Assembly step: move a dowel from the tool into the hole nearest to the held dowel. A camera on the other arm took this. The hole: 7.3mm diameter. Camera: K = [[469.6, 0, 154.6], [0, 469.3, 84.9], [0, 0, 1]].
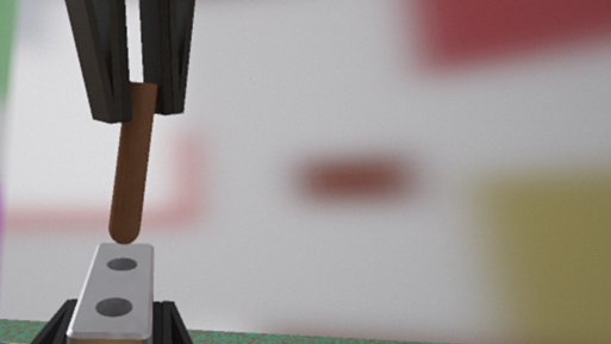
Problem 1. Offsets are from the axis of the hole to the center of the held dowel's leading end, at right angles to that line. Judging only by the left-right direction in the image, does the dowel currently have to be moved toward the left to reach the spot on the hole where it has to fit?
Yes
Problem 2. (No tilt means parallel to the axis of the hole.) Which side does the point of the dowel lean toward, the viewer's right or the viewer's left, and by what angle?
The viewer's left, 6°
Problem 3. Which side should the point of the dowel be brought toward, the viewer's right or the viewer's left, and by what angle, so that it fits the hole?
The viewer's right, 6°
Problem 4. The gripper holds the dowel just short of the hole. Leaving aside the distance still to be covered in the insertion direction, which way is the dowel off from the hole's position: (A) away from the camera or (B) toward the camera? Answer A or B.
A
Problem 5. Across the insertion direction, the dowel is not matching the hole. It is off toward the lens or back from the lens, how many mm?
Back from the lens, 4 mm.
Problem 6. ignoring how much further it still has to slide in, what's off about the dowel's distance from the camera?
it's too far
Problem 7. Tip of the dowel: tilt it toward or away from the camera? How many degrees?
Away, 4°
